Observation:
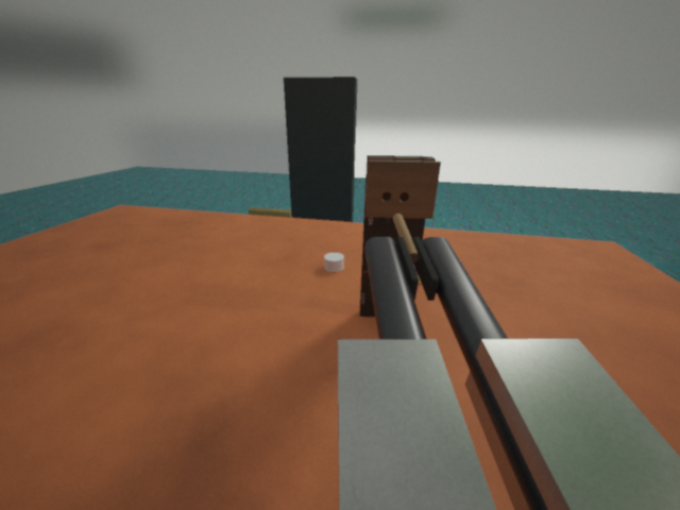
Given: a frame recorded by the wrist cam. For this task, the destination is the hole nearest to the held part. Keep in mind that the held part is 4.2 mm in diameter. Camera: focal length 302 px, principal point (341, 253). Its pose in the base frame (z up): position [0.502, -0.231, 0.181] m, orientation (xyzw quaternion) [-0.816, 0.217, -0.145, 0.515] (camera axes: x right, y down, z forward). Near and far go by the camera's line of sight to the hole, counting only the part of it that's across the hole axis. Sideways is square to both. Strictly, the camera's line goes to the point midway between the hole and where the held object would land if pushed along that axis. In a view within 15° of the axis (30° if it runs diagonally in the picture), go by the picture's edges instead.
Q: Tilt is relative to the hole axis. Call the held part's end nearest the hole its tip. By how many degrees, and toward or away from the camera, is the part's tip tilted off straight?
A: 8 degrees, toward the camera.
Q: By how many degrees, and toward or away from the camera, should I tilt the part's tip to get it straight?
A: 8 degrees, away from the camera.
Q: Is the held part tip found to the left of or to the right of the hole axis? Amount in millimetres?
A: Right, 1 mm
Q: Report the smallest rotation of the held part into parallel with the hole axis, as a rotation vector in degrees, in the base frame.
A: [-6, 4, -4]
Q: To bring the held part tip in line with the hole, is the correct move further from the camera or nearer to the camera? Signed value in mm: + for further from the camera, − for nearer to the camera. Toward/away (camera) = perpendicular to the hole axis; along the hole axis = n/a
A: -3
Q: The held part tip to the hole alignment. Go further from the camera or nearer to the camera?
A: Nearer
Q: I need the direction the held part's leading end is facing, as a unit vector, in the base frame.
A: [0.49, 0.86, 0.13]
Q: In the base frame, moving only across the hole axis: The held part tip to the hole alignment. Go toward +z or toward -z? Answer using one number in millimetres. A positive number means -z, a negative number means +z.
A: -2
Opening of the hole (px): (386, 196)
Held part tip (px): (397, 217)
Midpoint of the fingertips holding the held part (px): (406, 246)
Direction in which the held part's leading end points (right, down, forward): [-0.02, -0.54, 0.84]
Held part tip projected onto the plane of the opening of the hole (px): (390, 200)
